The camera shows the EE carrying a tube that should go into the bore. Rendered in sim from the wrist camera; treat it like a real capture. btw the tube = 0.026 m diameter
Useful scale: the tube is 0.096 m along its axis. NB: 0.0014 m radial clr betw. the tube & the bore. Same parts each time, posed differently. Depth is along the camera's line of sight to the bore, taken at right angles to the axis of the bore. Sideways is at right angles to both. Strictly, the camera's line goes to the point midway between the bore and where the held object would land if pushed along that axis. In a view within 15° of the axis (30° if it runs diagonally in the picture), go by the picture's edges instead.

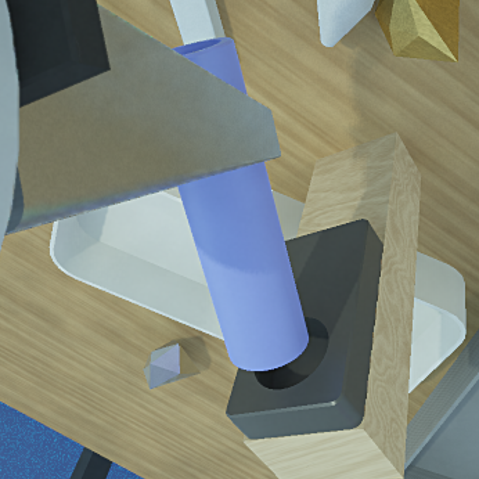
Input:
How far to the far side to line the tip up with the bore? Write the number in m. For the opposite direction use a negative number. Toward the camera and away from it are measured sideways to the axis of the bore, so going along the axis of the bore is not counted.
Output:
0.0044
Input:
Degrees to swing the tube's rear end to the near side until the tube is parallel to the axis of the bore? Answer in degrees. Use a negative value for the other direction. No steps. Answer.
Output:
3
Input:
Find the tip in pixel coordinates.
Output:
(268, 344)

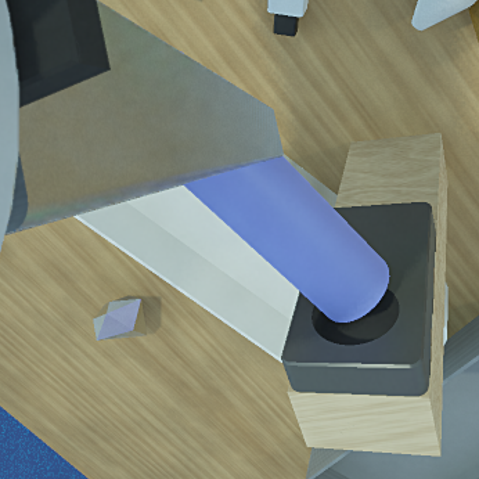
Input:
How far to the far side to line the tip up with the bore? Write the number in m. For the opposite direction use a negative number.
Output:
-0.0047
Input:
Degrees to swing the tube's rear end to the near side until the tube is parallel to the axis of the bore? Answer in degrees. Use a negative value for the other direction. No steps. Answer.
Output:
-1
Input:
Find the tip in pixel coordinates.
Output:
(355, 288)

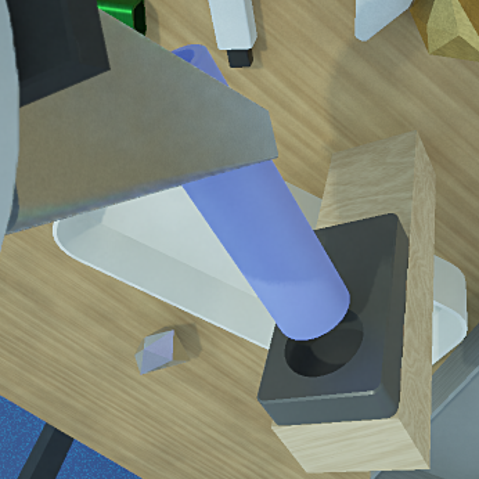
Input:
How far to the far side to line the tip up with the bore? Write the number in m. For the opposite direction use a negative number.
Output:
-0.0045
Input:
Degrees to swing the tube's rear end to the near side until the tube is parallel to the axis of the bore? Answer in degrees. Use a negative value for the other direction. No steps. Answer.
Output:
0
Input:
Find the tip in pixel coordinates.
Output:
(313, 308)

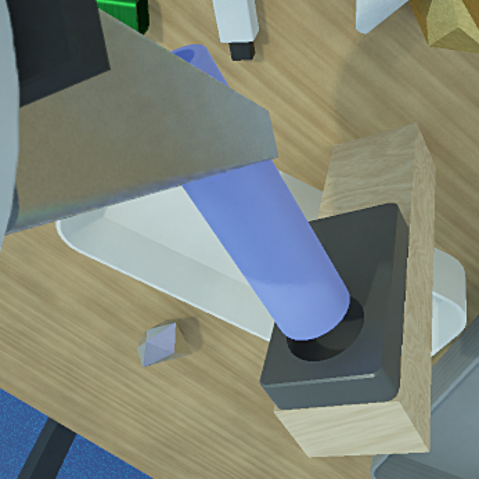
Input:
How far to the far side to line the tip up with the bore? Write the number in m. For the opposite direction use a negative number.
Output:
0.0000
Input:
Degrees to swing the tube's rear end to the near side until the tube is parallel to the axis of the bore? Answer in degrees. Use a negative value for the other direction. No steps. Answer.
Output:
0
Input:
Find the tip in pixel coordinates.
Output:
(313, 308)

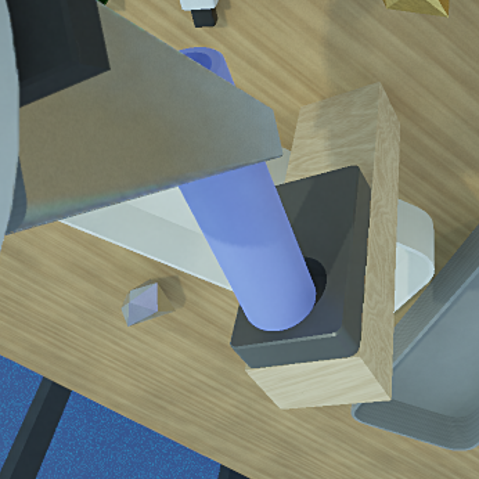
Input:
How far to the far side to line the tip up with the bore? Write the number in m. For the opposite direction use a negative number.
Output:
0.0040
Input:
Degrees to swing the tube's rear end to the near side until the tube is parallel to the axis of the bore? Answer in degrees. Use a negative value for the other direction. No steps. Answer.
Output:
-7
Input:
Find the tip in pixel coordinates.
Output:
(279, 299)

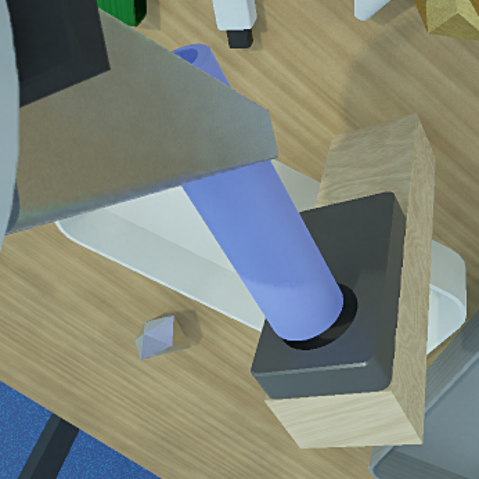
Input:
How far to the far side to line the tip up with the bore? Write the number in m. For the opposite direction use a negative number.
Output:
-0.0020
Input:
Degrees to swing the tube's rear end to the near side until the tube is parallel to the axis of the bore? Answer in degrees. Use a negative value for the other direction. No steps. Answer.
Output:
-1
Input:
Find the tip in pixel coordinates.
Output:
(306, 309)

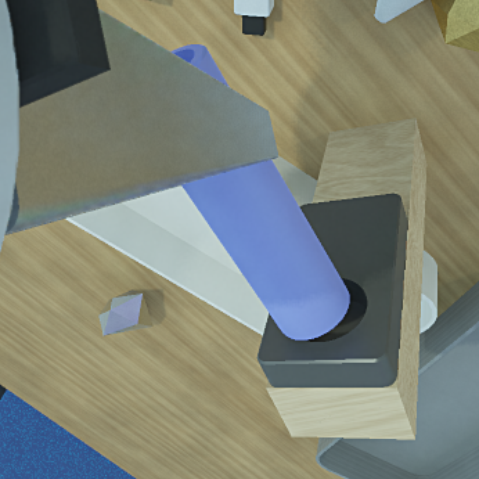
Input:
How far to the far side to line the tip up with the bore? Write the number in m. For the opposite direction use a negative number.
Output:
0.0027
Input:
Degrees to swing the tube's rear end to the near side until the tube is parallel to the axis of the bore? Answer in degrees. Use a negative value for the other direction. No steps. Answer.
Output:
3
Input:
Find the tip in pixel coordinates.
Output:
(313, 308)
